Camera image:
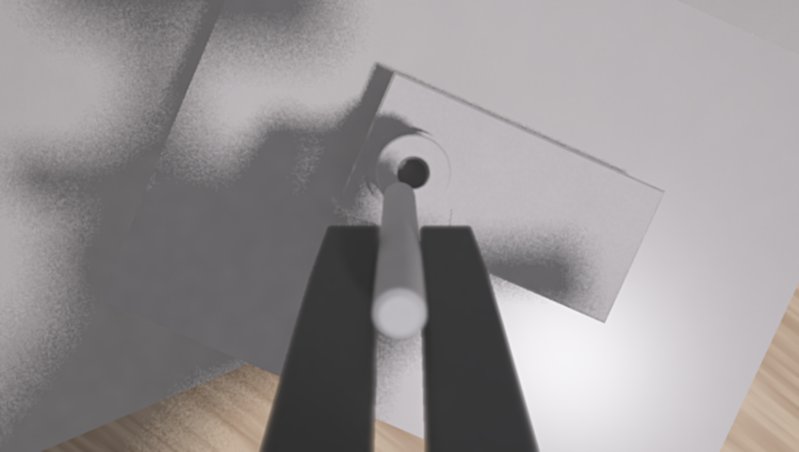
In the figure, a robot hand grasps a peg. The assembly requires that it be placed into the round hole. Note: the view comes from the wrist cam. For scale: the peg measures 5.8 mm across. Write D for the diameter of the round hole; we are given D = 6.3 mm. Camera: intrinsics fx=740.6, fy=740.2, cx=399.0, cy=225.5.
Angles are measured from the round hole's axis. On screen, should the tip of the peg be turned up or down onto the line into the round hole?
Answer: down

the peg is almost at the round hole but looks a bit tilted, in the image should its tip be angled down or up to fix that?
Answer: its tip should be angled down.

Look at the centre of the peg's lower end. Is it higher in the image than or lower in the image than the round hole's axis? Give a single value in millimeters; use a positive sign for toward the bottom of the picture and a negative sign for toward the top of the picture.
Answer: 4.6

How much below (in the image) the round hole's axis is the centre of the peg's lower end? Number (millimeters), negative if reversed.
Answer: 4.6
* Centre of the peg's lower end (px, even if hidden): [399, 197]
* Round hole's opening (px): [413, 172]
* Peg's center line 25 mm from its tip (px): [399, 234]
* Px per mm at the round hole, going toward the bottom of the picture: 5.2
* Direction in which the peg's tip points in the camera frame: [0.00, -0.26, 0.97]
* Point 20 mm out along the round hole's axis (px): [415, 170]
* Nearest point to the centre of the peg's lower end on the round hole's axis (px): [414, 171]
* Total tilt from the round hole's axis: 12.2°
